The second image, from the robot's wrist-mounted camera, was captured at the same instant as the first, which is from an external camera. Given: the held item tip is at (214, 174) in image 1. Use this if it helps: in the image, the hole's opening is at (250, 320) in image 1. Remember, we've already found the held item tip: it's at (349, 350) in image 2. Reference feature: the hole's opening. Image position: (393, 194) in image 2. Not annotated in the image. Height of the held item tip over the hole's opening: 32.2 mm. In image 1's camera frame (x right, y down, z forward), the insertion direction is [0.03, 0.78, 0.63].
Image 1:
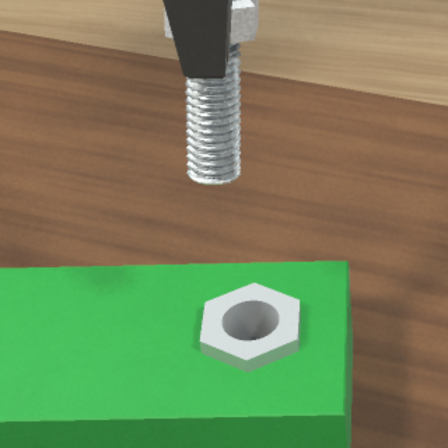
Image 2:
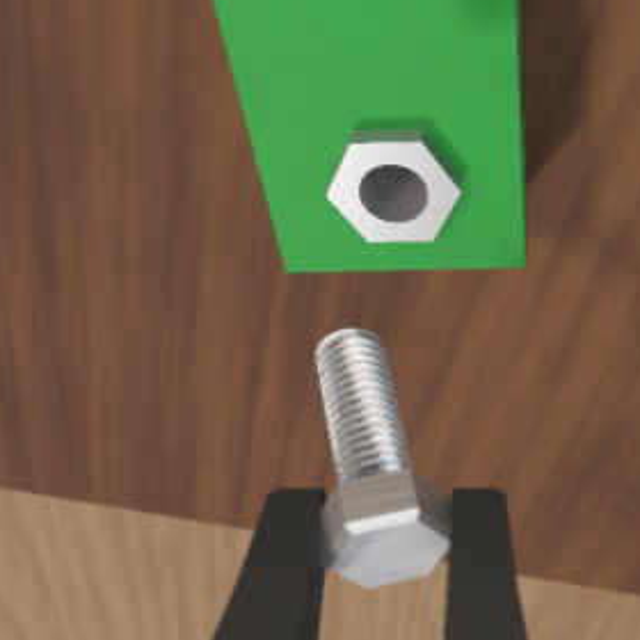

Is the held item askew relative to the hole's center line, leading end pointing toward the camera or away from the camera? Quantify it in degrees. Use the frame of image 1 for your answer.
Toward, 12.9 degrees
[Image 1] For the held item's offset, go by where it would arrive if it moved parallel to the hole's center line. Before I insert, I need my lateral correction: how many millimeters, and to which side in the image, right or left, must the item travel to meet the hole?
3 mm, right
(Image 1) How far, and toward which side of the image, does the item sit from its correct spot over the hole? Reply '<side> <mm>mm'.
left 3mm
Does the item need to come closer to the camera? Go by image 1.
No.
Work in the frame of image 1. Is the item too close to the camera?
Yes.
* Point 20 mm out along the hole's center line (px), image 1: (239, 226)
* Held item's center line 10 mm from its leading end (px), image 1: (213, 112)
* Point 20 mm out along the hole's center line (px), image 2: (381, 294)
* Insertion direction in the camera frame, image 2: [0.00, -0.80, 0.60]
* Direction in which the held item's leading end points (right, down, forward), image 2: [-0.24, -0.81, 0.53]
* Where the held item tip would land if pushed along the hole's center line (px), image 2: (373, 179)
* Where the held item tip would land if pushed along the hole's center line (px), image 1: (234, 330)
